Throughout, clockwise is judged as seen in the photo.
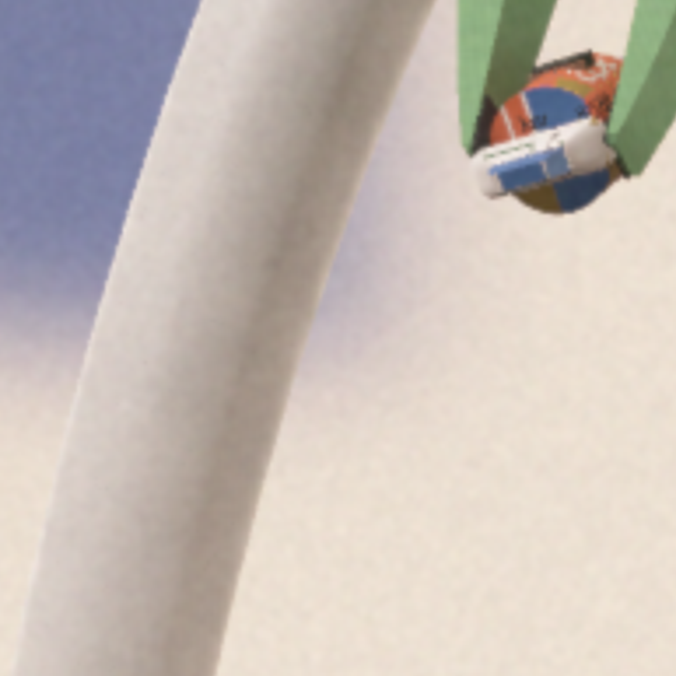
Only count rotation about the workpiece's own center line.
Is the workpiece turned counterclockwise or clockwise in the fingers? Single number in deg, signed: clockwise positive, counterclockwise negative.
-11
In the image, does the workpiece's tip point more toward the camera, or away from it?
toward
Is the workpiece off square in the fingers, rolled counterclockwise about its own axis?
yes
